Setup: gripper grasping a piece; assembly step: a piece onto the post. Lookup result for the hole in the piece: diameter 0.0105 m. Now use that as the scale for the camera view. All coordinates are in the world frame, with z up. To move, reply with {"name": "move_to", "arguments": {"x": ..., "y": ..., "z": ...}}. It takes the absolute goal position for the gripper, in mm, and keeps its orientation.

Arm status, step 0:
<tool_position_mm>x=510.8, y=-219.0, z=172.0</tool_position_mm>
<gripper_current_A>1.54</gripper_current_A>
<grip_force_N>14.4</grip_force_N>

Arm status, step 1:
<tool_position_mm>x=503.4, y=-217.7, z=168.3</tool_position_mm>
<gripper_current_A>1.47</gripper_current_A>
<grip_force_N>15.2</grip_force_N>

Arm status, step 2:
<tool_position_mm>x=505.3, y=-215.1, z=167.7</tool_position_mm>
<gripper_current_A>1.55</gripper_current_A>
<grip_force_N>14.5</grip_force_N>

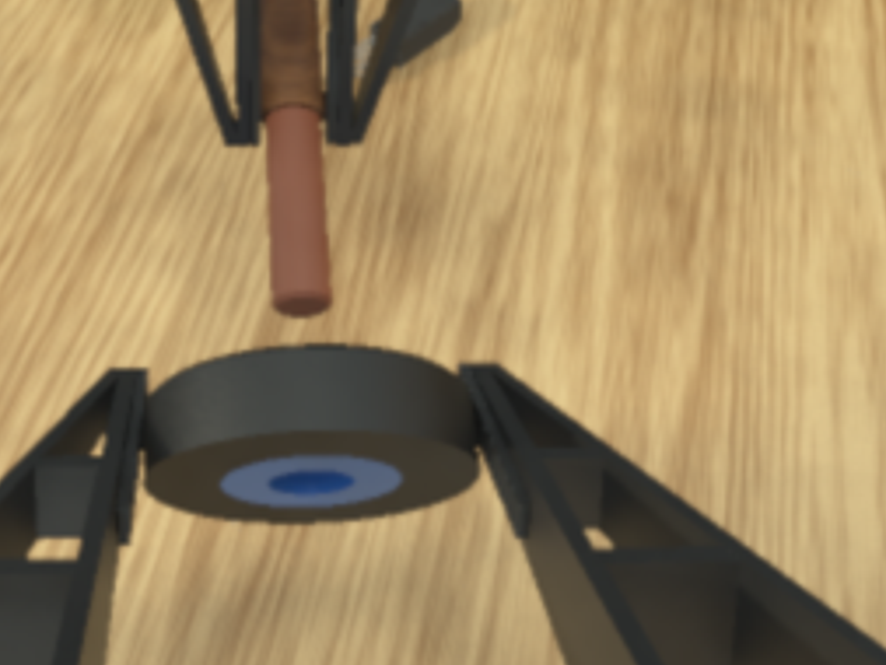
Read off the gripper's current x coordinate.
505.3 mm
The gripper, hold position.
{"name": "move_to", "arguments": {"x": 505.3, "y": -215.1, "z": 167.7}}
